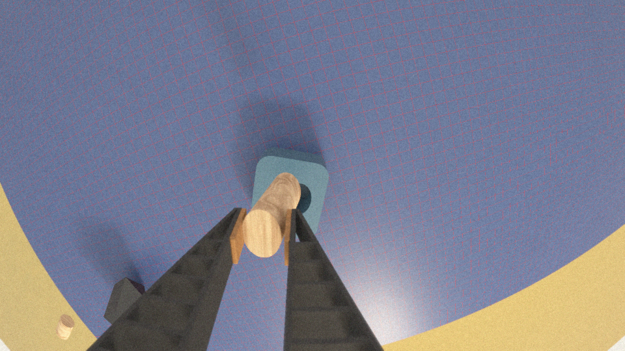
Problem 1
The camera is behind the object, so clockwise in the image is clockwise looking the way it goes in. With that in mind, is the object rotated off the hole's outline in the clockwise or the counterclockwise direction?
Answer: It's rotated off in the counterclockwise direction.
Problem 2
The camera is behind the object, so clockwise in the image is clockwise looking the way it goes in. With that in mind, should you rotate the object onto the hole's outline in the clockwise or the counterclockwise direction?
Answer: Rotate it in the clockwise direction.
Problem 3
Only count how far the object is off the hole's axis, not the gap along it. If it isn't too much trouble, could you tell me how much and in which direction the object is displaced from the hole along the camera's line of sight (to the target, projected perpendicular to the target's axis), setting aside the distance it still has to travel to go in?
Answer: 14 mm toward the camera
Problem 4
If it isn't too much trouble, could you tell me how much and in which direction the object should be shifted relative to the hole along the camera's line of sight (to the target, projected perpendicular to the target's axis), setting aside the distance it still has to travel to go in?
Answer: 14 mm away from the camera
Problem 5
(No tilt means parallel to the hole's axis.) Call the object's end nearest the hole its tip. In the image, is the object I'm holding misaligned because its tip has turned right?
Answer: Yes
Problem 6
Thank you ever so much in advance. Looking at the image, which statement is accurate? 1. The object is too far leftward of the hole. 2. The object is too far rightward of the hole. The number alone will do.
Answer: 1
